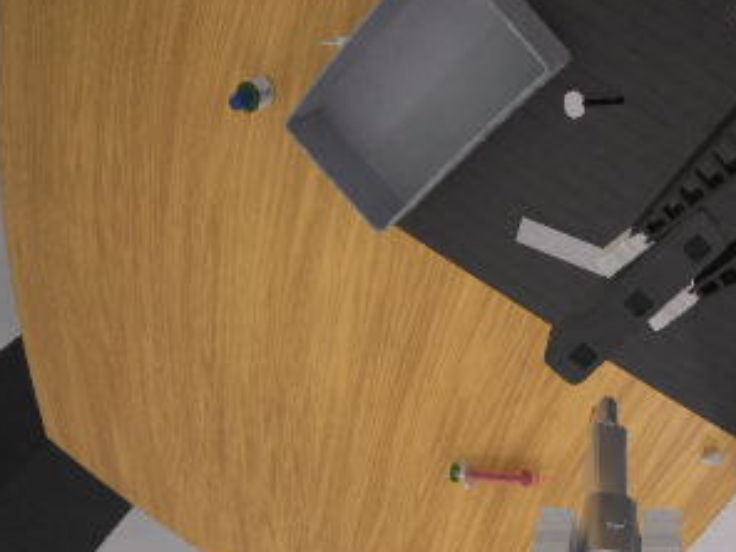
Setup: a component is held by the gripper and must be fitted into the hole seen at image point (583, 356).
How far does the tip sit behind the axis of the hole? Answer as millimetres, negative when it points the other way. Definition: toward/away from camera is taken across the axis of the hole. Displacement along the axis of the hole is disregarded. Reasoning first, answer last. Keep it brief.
Tip at (602, 418), hole at (583, 356)
Gap along the axis ≈ 67.5 mm
Pushed straight in, it lands at (604, 337)
Its miss has a component of 20.4 px toward the viewer
Scale that way ≈ 2.24 px/mm
Offset = 20.4 / 2.24 = 9.1 mm
Answer: -9.1
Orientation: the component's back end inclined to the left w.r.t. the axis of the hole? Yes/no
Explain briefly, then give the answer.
Tip at (602, 418)
50 mm back along its center line: (606, 508)
If it were straight, that would be at (600, 514)
The difference has a component of 5.7 px to the right
At about 3.95 px/mm, that's 5.7 / 3.95 = 1.4 mm
Its back end leans asin(1.4 / 50) = 2° that way, so its tip points to the left
Answer: No
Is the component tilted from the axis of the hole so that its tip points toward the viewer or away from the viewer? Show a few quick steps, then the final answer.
If it were straight, the component would be seen about 29° from end-on
It's seen about 27° from end-on
Its back end leans 29 - 27 = 2° toward the viewer, so its tip points away from the viewer
Answer: Away
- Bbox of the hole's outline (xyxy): [567, 342, 598, 370]
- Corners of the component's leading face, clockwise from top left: (592, 406), (617, 410), (612, 431), (588, 427)
